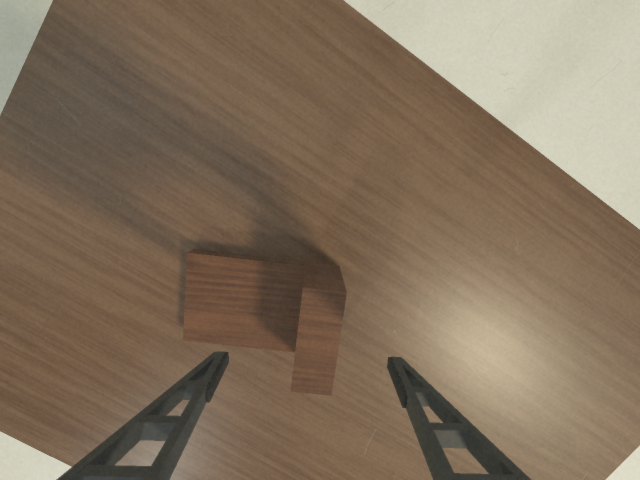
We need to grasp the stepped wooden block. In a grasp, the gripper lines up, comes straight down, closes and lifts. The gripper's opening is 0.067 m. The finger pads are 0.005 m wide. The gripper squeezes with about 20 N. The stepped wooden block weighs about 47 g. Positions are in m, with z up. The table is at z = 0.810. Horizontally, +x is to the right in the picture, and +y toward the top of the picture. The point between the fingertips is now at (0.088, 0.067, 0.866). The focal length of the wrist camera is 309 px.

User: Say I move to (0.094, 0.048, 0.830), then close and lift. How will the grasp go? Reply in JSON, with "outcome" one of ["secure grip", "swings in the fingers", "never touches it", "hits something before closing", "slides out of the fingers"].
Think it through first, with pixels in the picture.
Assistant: Open fingertips: (259, 349) and (381, 353)
Their height above the table: 0.020 m
Way in: clear.
The fingers overlap it by 0.024 m from their tips.
Width at the pads: 0.019 m
Once gripped, the pads press on it head-on.
Weight: about 47 g
Center of mass: (285, 312), 0.025 m horizontally from the middle of where it's gripped
The pads can hold that.
Answer: {"outcome": "secure grip"}

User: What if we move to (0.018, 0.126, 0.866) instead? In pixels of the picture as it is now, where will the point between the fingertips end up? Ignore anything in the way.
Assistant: (122, 219)

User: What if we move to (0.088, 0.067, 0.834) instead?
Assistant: (309, 324)

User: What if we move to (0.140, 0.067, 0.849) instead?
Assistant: (417, 338)

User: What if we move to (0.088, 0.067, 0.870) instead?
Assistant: (308, 364)

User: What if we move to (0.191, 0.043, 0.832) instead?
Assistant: (495, 362)

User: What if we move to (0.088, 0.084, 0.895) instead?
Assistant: (306, 360)

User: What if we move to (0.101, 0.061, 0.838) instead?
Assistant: (334, 338)

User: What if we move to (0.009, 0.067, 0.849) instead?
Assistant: (140, 339)
